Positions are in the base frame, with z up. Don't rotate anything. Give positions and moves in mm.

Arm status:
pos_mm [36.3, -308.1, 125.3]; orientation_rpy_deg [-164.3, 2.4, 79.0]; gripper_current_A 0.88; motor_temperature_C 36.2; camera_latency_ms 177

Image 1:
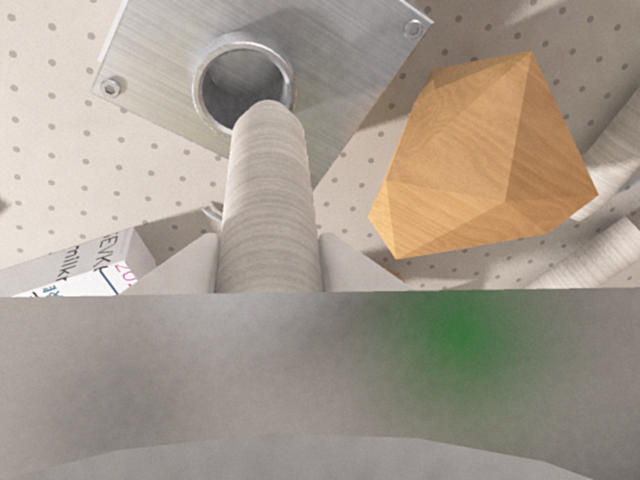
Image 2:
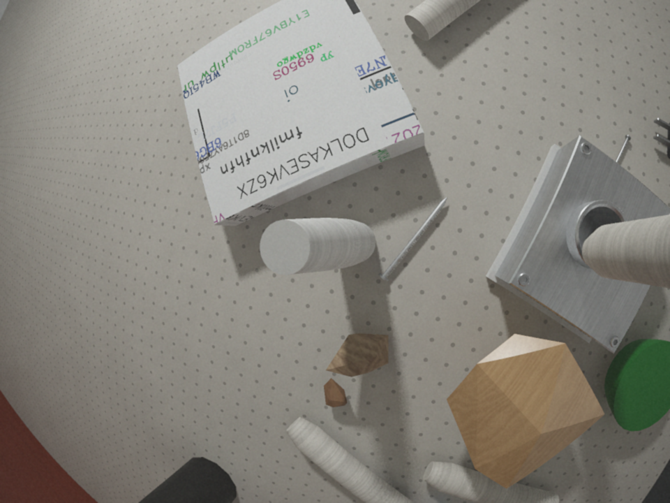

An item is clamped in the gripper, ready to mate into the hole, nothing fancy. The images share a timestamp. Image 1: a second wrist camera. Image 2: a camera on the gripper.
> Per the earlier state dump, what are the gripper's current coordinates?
[36.3, -308.1, 125.3]
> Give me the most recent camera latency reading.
177 ms
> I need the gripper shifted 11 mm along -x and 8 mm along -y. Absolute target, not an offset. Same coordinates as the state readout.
[25.3, -316.1, 125.3]
